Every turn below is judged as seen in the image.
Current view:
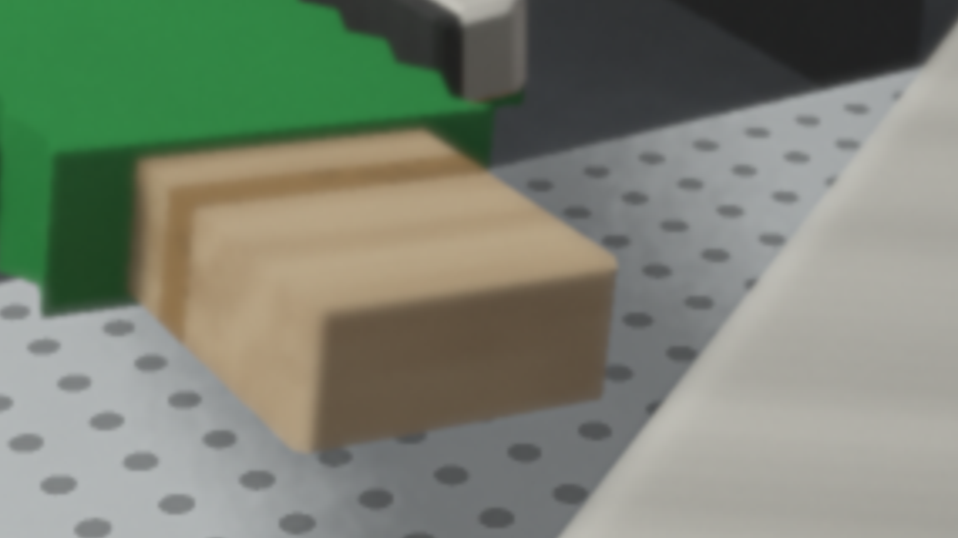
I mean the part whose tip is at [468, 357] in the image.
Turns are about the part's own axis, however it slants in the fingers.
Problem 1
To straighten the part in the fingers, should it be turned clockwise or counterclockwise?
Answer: counterclockwise
